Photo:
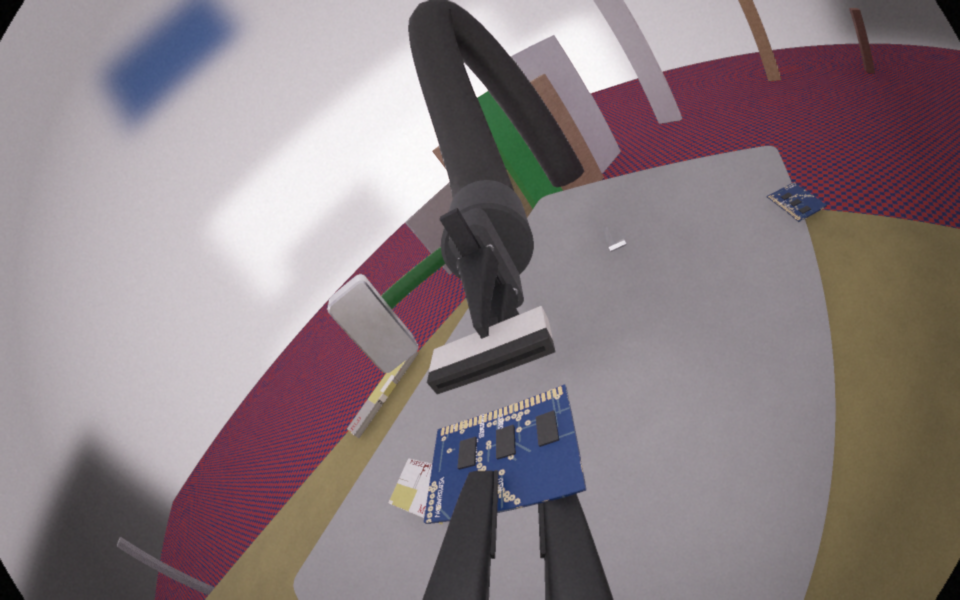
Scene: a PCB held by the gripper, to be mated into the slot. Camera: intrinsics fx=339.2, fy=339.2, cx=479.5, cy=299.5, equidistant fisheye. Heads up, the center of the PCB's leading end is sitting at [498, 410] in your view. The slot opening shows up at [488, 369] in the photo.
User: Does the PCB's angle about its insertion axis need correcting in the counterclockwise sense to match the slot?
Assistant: No.

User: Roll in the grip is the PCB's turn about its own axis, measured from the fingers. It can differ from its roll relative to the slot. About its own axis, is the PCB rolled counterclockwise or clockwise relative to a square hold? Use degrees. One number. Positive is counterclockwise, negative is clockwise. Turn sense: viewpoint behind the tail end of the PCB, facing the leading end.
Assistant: 26

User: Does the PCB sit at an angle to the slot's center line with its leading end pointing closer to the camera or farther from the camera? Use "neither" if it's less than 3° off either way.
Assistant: neither

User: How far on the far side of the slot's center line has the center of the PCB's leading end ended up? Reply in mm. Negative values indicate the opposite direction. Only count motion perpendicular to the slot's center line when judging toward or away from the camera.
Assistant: -6.5

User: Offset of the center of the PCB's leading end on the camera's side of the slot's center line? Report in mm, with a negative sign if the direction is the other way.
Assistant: 6.5
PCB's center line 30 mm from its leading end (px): [497, 485]
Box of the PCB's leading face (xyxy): [438, 384, 564, 430]
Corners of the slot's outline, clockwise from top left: [435, 385], [543, 345], [546, 350], [438, 389]
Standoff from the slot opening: 28.6 mm
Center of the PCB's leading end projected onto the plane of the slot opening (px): [497, 357]
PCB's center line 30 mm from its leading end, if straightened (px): [497, 485]
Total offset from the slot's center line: 7.6 mm
